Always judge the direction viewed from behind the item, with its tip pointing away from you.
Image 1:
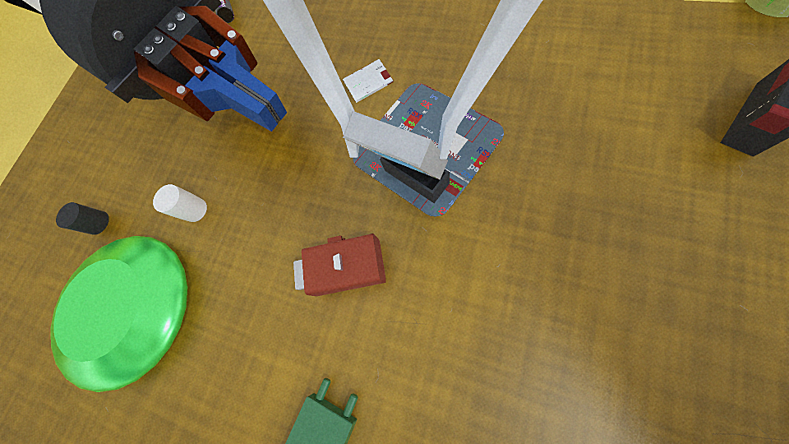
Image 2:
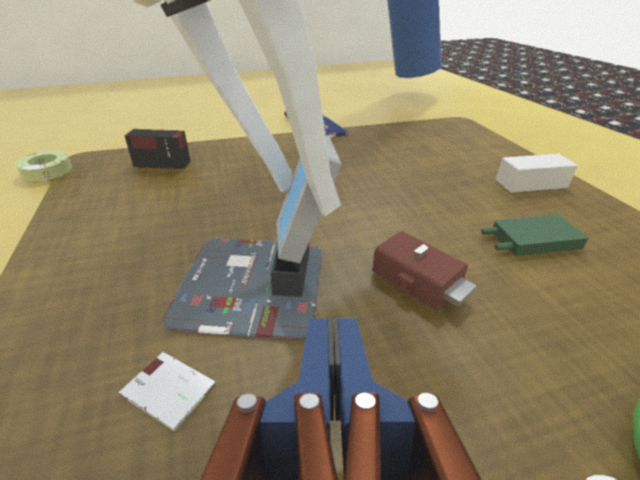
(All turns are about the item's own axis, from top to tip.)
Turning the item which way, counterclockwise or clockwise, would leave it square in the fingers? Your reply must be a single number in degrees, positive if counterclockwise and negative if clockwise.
22

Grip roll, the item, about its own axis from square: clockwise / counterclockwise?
clockwise

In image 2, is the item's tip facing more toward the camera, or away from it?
away

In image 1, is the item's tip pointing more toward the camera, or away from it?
away
